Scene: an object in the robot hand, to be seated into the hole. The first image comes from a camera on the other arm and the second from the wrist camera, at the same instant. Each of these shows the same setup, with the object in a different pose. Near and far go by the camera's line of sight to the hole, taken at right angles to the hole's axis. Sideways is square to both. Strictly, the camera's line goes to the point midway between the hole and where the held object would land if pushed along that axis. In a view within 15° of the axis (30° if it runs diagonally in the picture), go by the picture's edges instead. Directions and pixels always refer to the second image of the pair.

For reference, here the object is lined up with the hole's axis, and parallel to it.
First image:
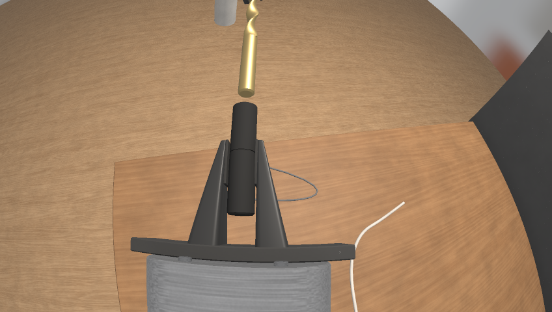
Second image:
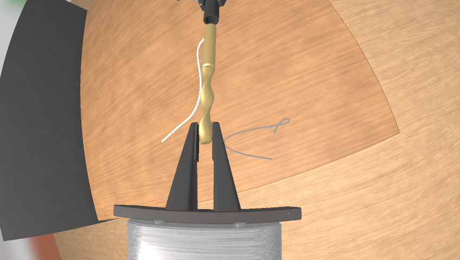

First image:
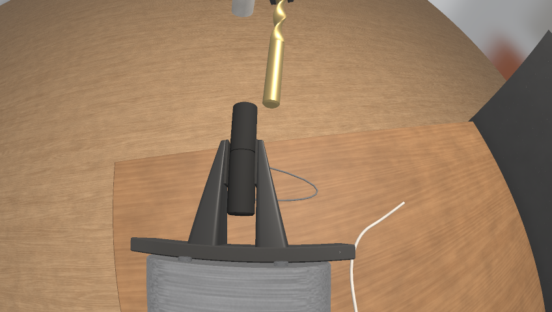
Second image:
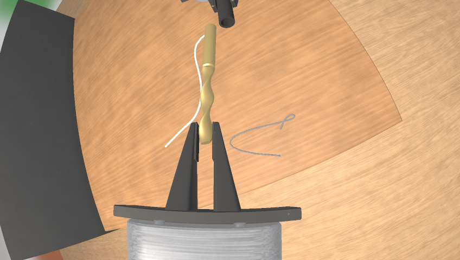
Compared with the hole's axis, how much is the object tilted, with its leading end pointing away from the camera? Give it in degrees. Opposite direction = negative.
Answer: 1.0
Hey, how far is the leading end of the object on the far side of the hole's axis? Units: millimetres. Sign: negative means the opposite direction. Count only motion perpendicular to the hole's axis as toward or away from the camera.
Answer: 2.2

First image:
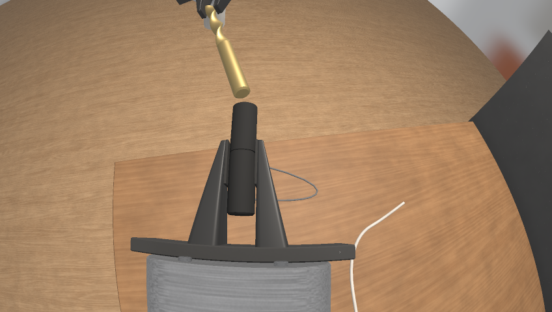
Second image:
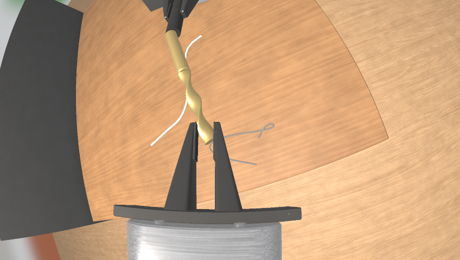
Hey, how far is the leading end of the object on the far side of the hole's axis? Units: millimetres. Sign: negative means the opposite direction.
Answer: -4.6

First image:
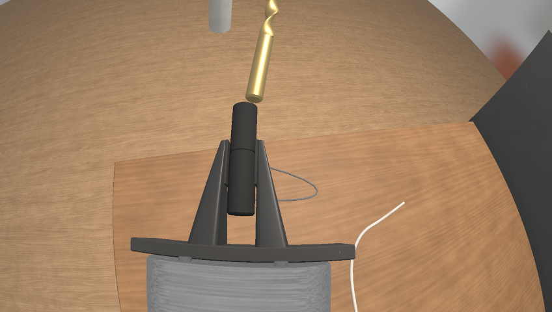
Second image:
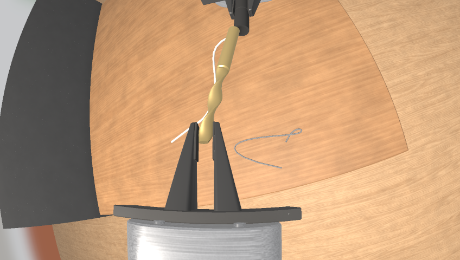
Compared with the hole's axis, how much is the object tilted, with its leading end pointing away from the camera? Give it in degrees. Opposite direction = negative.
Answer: 0.8
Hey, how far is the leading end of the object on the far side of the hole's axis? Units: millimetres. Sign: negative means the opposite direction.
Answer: -2.6
